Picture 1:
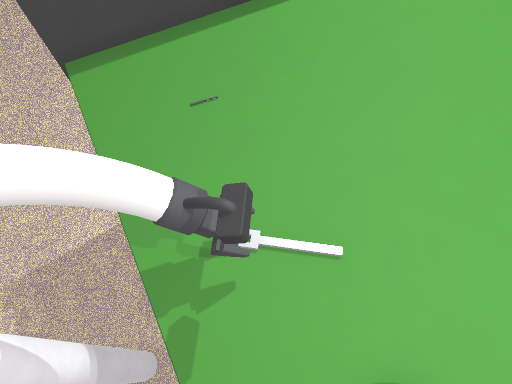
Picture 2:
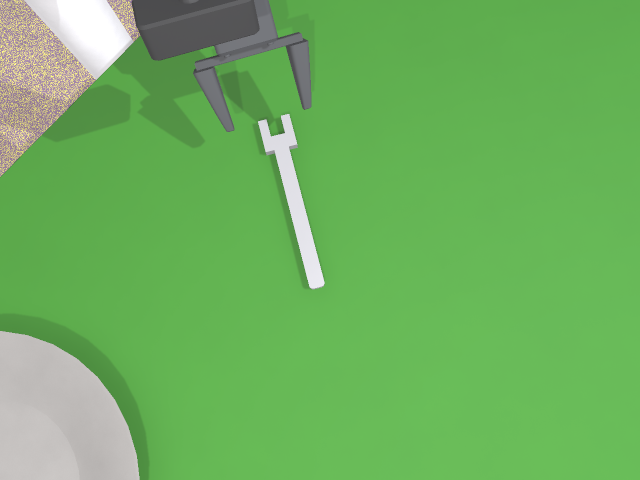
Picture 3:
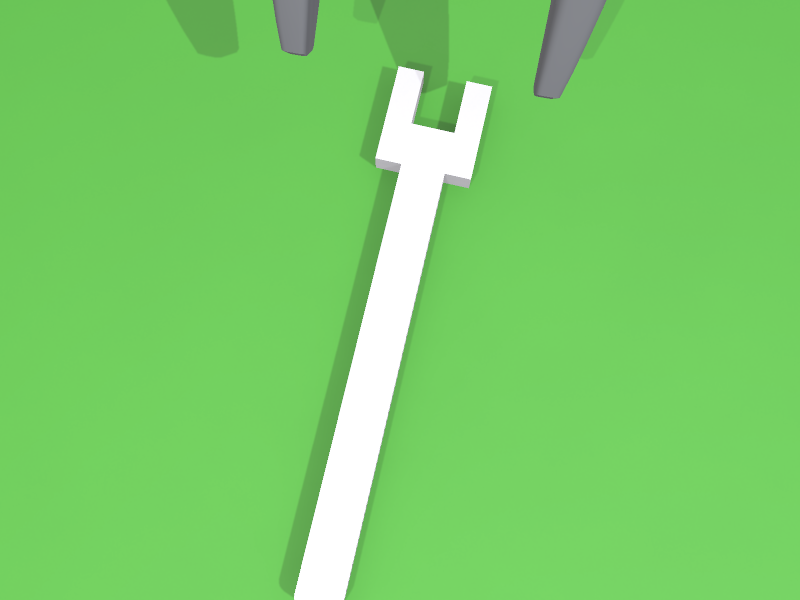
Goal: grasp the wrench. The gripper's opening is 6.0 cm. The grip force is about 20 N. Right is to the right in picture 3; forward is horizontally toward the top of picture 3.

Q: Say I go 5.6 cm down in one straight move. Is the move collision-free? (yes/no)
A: no
